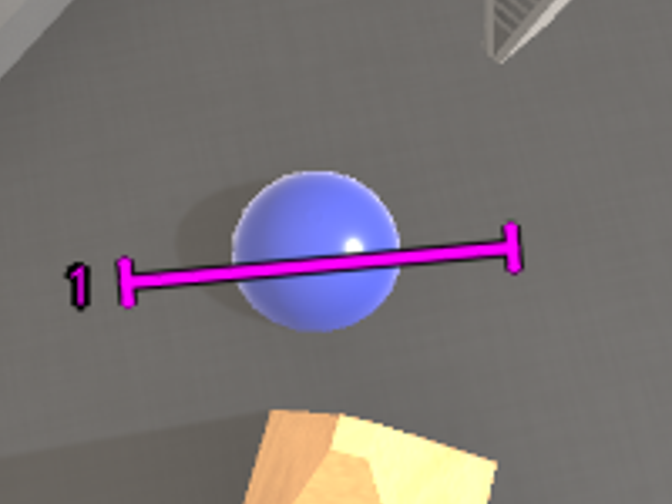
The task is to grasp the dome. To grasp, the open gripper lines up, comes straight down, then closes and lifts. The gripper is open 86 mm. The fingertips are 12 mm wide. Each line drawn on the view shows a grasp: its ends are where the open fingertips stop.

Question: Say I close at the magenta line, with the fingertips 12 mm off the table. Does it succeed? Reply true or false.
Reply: false
